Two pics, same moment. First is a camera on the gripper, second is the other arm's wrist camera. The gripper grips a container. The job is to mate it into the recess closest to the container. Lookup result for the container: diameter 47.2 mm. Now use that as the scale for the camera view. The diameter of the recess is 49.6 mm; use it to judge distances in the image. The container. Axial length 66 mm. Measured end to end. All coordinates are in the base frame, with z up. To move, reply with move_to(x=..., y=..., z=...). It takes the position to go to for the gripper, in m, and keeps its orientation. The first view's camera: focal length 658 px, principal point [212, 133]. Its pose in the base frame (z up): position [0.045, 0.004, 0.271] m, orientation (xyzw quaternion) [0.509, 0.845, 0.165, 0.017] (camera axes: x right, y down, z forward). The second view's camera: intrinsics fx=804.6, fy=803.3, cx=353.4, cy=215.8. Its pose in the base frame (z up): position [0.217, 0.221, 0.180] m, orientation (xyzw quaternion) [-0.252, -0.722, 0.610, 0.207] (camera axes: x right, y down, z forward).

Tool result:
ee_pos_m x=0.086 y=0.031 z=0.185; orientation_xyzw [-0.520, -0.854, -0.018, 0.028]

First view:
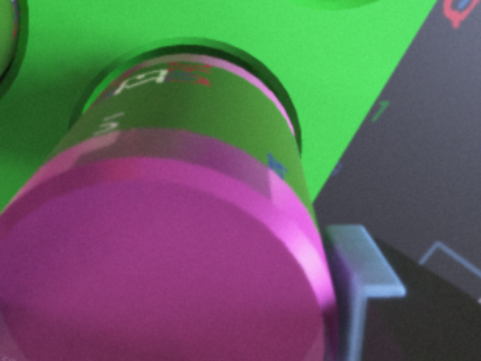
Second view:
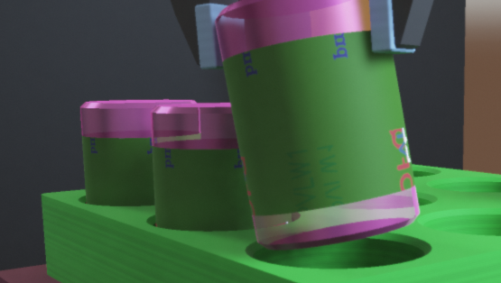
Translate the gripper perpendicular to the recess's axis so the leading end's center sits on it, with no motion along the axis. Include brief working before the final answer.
Now at x=0.086 y=0.031 z=0.185
Move by x=0.001 y=0.000 z=0.000
x: 0.086 + 0.001 = 0.087
y: 0.031 + 0.000 = 0.031
z: 0.185 + 0.000 = 0.185
Answer: move_to(x=0.087, y=0.031, z=0.185)
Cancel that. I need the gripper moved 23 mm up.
move_to(x=0.086, y=0.031, z=0.208)
